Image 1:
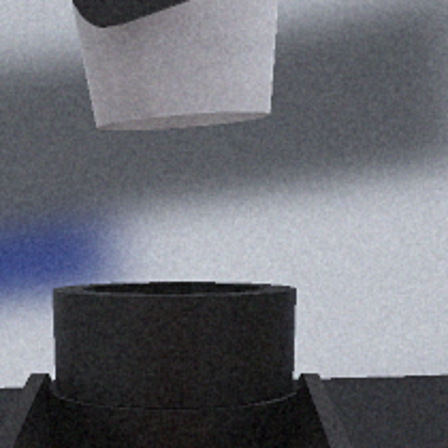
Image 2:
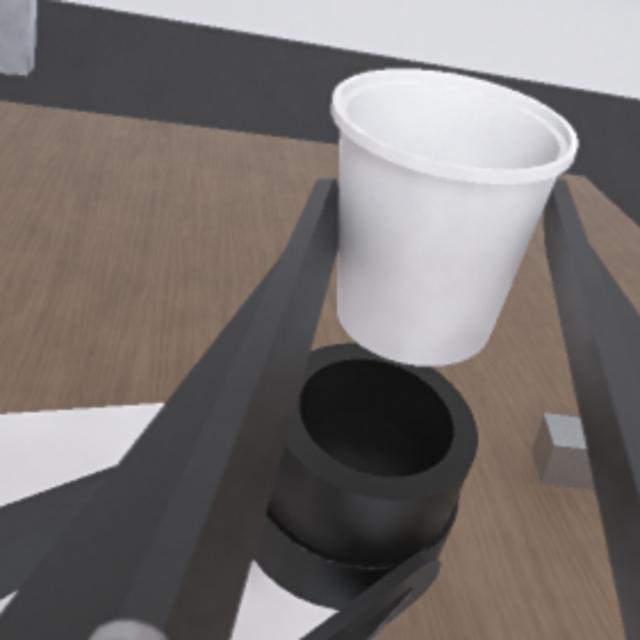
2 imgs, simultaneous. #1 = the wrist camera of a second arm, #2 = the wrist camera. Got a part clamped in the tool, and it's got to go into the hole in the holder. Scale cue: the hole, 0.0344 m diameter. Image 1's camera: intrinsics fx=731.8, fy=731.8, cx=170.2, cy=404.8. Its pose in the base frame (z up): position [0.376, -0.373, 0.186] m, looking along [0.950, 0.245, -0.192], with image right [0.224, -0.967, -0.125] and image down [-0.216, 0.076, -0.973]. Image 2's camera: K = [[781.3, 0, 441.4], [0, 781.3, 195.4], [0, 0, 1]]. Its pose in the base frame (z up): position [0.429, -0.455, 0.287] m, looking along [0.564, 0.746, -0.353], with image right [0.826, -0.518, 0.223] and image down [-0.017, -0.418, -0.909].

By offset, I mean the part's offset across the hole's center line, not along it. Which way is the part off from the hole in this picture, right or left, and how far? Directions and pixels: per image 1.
Right, 1.7 mm

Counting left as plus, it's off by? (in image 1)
-1.7 mm

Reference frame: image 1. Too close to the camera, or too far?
Too close.

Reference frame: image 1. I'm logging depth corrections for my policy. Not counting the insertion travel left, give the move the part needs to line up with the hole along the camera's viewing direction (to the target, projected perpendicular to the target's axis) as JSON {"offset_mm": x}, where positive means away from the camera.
{"offset_mm": 1.7}

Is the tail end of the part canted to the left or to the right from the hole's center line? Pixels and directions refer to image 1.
Left

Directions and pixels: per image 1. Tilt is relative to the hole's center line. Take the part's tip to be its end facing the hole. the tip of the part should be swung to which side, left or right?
left

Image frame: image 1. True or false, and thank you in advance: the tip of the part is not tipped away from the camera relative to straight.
False

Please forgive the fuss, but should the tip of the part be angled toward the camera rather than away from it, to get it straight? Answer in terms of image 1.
Yes

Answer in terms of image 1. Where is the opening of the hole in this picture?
(174, 287)

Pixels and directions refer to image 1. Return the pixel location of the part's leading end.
(183, 121)

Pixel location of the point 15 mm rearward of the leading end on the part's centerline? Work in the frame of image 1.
(177, 28)

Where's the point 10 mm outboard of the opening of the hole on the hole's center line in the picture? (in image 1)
(173, 233)

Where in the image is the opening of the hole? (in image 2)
(378, 413)

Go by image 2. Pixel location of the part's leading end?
(414, 313)

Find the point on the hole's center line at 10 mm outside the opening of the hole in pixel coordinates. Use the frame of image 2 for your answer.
(390, 378)

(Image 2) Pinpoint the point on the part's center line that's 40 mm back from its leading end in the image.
(453, 128)

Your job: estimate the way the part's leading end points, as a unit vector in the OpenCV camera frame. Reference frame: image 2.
[-0.19, 0.87, 0.46]

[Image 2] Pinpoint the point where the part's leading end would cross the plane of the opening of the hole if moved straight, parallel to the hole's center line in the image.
(376, 421)

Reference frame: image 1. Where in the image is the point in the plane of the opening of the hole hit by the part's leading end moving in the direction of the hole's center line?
(183, 288)
